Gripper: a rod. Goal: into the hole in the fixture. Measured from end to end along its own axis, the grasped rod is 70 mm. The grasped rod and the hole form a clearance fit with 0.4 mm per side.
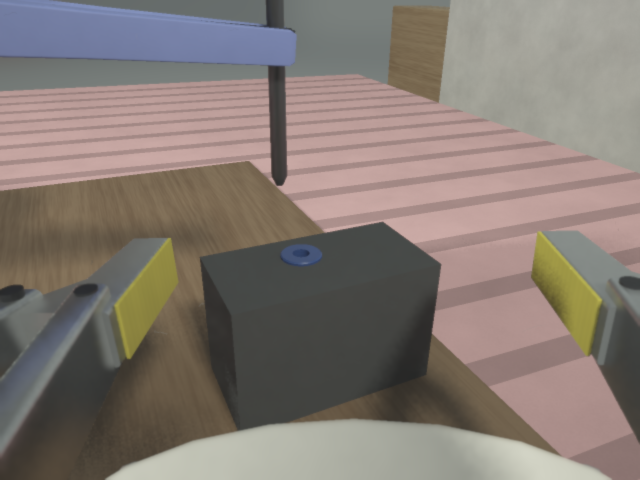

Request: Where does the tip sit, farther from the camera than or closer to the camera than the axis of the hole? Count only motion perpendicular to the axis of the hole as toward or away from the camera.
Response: Farther

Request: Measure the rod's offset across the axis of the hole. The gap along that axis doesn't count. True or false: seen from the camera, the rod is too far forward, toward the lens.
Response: False

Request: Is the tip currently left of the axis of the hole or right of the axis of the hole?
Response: Left

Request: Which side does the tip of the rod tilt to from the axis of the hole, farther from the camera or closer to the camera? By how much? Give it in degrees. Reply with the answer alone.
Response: 5° closer

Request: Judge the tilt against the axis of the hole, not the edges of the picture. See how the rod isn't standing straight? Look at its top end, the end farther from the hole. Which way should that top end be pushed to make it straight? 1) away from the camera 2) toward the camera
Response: 2
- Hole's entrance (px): (301, 253)
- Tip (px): (279, 185)
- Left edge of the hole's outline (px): (292, 253)
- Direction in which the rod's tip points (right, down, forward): [-0.01, 0.93, 0.37]
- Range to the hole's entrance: 17.4 cm
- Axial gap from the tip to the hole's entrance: 23.9 mm
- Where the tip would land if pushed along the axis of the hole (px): (281, 250)
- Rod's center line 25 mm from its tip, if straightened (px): (277, 106)
